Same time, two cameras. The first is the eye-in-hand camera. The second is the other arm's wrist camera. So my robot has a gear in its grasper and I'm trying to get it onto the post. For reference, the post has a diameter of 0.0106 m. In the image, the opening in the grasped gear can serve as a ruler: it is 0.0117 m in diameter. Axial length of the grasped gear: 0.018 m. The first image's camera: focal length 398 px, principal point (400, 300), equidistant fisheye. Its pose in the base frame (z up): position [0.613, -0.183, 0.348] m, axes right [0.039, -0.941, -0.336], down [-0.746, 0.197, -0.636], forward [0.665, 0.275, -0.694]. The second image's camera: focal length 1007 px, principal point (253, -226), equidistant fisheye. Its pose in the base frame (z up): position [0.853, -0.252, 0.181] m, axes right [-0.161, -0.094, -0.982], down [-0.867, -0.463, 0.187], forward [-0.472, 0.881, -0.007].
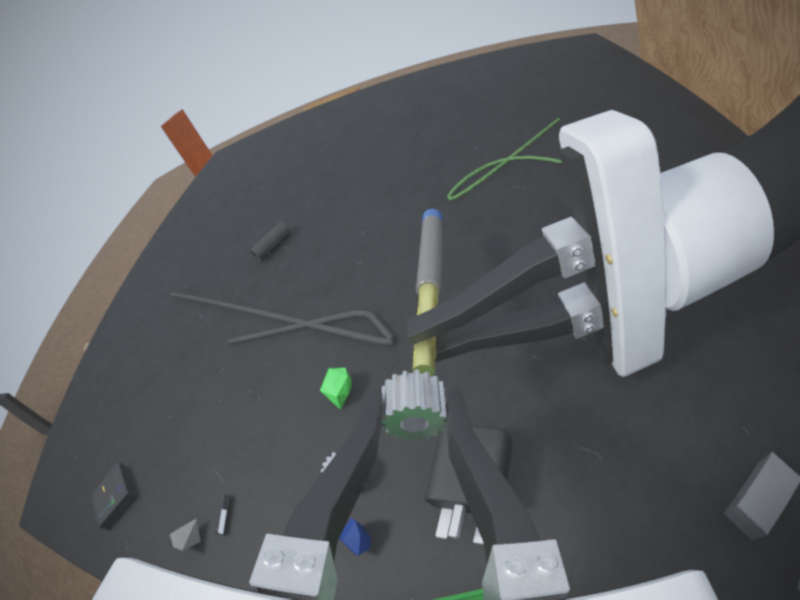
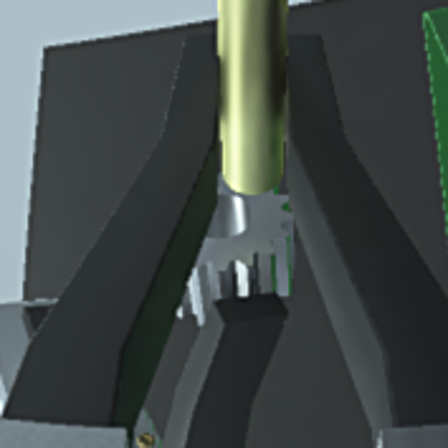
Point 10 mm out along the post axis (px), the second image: (253, 205)
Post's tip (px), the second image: (253, 171)
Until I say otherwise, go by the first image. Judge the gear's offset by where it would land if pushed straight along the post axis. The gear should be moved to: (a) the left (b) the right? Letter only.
b
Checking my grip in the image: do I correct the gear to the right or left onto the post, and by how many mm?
Right, 4.0 mm
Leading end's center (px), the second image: (220, 215)
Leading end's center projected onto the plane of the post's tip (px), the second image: (218, 165)
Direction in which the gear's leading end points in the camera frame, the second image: [-0.05, -0.92, -0.38]
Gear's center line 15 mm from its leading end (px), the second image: (225, 265)
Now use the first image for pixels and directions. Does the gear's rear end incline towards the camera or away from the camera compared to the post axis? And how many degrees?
0°
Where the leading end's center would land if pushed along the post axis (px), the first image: (415, 364)
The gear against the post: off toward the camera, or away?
toward the camera
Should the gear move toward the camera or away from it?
away
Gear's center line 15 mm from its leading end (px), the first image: (414, 418)
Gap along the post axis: 15.3 mm
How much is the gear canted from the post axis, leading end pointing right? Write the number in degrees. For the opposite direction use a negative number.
-6
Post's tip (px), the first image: (423, 371)
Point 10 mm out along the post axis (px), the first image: (422, 388)
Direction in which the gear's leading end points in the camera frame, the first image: [-0.01, -0.64, 0.77]
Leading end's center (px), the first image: (413, 390)
